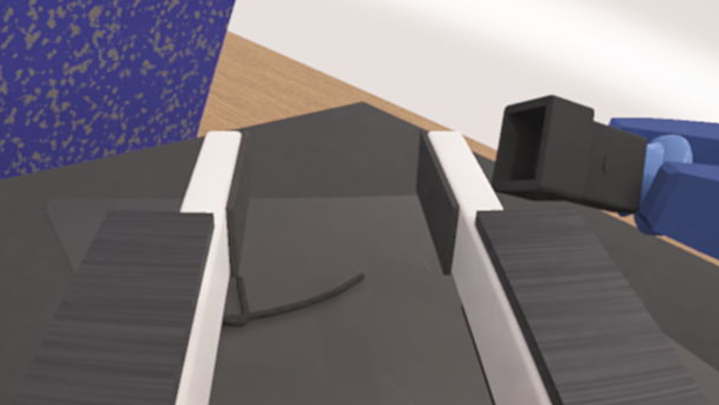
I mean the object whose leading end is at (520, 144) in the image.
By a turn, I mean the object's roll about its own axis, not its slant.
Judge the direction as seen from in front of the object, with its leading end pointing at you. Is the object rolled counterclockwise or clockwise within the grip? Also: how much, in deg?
Counterclockwise, 29.5°
